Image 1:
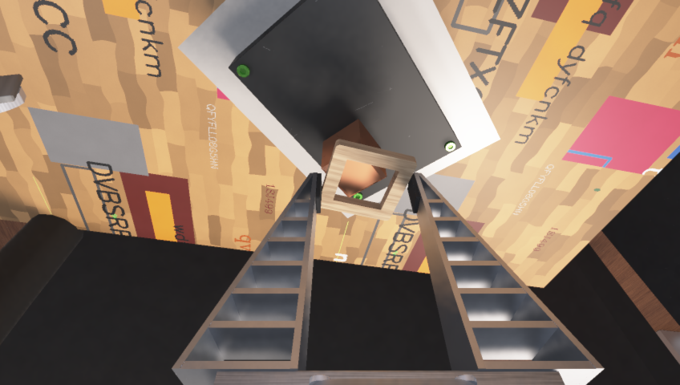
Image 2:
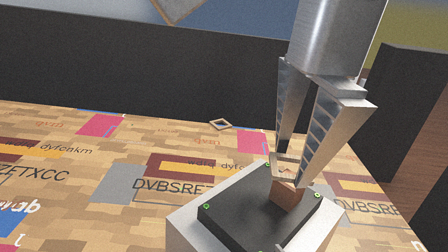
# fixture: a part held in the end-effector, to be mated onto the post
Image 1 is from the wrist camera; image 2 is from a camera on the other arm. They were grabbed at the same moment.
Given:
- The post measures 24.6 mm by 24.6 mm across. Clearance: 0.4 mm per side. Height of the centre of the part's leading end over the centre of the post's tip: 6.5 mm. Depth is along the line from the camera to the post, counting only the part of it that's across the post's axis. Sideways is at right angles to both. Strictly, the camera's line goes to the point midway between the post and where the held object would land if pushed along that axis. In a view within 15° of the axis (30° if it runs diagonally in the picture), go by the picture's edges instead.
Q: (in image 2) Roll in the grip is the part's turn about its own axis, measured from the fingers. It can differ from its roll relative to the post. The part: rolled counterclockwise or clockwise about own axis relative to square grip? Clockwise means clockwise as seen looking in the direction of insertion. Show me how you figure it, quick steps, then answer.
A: Across its leading end, its midline runs from (269, 166) to (309, 172)
Square in the fingers, that would run from (270, 170) to (307, 169)
So it's rolled about 15° clockwise
So: Clockwise
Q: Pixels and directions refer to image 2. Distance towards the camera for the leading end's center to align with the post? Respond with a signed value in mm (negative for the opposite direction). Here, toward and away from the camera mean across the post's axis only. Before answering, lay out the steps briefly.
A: Image 2: leading end at (289, 169), post at (291, 178)
Image 1: leading end at (364, 179), post at (354, 175)
Let g be the gap along the axis, d the offset away from image 2's camera, and s the offset to the right in image 2
s ≈ -4.2 mm
In image 2 it looks 6.9 mm out along the axis: 0.8 g + 0.6 d + 0.01 s = 6.9
In image 1 it looks 4.8 mm across the axis (right is positive): 0.79 d - 0.61 s = 4.8
Solving: g = 6.6 mm, d = 2.8 mm
So: 2.8
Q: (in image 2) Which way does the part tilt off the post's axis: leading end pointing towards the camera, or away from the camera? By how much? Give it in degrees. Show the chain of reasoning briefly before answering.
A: Leading end at (289, 169)
10 mm back along its center line: (291, 161)
If it were straight, that would be at (291, 161)
The difference has a component of 0.0 px towards the camera
At about 0.58 px/mm, that's 0.0 / 0.58 = 0.0 mm
Its back end leans asin(0.0 / 10) = 0° that way
So: 0°
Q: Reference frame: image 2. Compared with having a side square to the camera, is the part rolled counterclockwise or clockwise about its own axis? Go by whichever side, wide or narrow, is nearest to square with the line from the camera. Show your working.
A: Across its leading end, its midline runs from (269, 166) to (309, 172)
Square to the camera, that would run from (270, 163) to (309, 176)
So it's rolled about 17° counterclockwise
So: Counterclockwise
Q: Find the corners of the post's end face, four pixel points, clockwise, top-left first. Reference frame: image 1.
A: (326, 171), (359, 151), (382, 178), (349, 196)
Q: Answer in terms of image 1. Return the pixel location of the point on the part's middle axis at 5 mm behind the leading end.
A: (365, 186)
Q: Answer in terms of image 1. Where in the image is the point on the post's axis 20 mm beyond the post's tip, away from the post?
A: (355, 200)
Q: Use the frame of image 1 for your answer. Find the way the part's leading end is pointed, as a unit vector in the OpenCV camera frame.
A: [0.00, -0.64, 0.77]
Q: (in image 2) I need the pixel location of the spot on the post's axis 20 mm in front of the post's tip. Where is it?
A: (296, 161)
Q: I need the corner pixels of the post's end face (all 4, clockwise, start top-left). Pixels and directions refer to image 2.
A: (276, 177), (287, 168), (306, 179), (295, 188)
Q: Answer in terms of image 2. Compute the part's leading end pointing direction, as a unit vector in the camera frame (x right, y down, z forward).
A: [-0.11, 0.87, 0.48]
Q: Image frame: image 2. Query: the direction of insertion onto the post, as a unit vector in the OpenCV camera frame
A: [-0.11, 0.87, 0.48]
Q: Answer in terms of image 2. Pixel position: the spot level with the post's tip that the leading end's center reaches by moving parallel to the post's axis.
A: (287, 175)
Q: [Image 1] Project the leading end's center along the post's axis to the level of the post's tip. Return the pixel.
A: (363, 172)
